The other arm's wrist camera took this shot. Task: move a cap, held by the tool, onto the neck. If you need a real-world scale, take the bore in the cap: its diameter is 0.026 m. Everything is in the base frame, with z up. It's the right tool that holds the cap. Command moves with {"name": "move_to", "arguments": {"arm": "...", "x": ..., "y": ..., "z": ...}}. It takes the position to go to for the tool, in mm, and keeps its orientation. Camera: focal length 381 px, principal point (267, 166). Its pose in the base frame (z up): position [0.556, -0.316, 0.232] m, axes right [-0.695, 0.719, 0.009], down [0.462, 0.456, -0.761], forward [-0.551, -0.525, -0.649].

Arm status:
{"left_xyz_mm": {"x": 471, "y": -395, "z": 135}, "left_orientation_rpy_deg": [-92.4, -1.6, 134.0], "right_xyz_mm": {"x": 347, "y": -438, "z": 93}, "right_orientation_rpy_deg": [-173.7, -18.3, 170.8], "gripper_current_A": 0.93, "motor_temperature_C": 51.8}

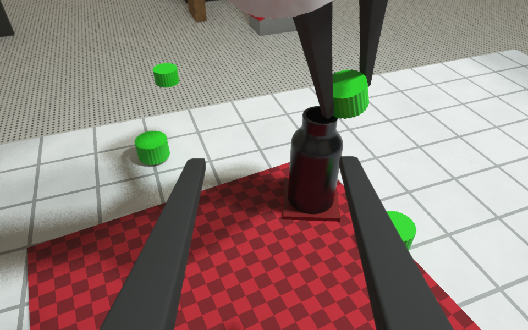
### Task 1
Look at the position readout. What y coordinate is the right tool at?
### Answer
-438

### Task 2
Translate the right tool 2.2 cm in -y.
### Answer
{"name": "move_to", "arguments": {"arm": "right", "x": 347, "y": -460, "z": 93}}
